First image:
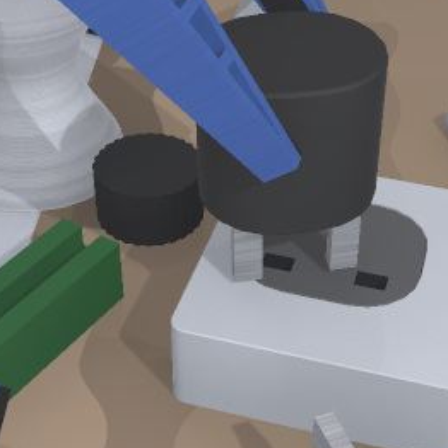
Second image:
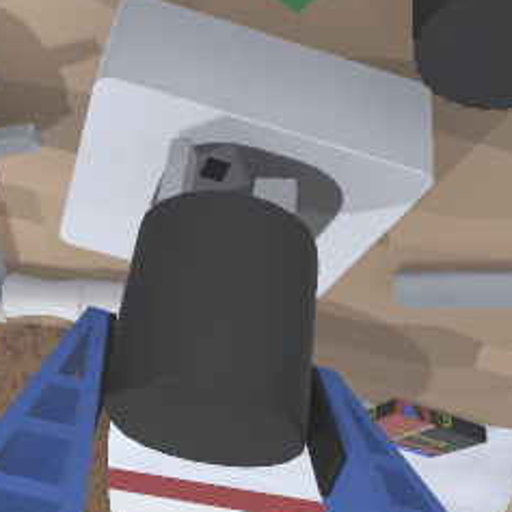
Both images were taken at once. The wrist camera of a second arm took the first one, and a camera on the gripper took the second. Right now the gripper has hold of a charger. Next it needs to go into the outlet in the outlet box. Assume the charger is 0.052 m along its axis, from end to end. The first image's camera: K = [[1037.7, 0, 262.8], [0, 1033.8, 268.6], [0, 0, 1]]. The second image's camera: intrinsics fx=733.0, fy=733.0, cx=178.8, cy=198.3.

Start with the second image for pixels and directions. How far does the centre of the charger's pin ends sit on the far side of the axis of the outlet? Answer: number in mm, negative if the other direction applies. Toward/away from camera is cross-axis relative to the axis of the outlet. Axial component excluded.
-11.3
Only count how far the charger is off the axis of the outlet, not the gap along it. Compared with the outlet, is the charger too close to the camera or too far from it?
Too close
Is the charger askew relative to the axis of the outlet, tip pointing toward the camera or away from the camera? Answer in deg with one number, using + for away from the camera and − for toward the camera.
1
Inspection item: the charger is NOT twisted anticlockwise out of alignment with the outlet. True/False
False
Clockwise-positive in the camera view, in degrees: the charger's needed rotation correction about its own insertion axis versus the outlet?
26°
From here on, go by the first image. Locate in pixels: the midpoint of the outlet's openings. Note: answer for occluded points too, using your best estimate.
(333, 245)
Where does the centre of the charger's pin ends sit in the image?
(285, 244)
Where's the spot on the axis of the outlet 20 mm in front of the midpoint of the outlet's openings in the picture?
(339, 178)
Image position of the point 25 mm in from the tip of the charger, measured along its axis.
(287, 157)
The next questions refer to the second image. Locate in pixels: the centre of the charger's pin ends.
(240, 182)
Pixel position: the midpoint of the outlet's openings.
(241, 209)
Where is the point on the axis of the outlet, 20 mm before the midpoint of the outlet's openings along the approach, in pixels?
(229, 290)
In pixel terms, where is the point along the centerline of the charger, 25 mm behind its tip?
(223, 288)
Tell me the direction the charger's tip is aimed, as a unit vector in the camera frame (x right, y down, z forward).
[0.17, -0.80, 0.57]
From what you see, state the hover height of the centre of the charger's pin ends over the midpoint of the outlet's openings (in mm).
1.0
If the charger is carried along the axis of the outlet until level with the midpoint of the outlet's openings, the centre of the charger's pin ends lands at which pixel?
(240, 178)
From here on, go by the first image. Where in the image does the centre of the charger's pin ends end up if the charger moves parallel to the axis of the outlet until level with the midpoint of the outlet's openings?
(285, 247)
